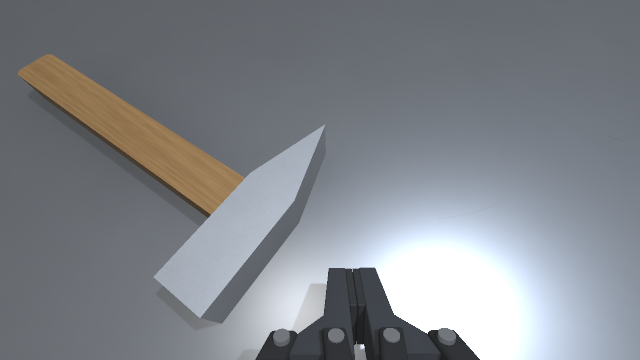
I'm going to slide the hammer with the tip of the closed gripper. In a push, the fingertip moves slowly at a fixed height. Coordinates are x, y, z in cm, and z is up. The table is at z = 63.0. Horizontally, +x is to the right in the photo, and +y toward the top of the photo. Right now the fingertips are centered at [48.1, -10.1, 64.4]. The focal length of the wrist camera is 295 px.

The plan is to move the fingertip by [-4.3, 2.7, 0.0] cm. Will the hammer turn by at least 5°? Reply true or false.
false

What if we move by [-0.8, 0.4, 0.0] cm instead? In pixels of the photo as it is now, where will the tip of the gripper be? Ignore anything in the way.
[330, 276]

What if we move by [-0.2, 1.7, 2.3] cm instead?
[347, 225]

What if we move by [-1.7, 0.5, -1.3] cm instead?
[311, 279]

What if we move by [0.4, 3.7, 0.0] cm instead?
[356, 201]
